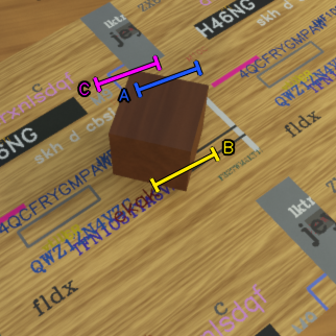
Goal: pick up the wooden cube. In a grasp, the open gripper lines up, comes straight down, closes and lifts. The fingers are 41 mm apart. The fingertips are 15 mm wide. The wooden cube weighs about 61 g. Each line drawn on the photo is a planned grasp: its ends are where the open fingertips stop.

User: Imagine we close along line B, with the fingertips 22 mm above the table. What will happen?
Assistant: It slips out as the fingers close.
